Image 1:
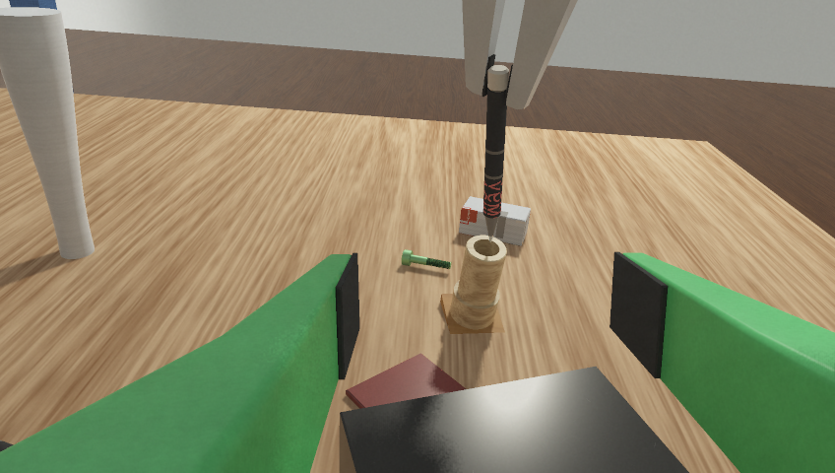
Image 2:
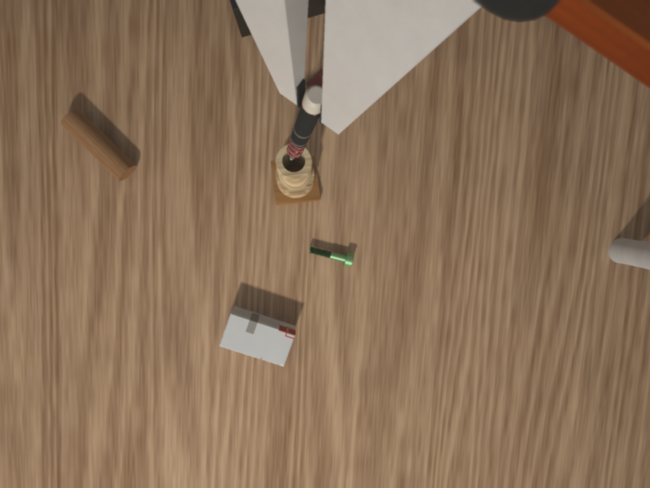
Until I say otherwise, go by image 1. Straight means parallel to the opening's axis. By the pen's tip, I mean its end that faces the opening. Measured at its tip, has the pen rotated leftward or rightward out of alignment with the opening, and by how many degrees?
Rightward, 8°
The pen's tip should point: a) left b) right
a
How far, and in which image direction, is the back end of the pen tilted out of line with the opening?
8° to the left
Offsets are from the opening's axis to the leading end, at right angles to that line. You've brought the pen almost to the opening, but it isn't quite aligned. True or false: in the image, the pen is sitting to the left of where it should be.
False
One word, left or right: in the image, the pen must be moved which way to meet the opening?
left
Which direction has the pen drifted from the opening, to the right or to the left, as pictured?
It has drifted to the right.
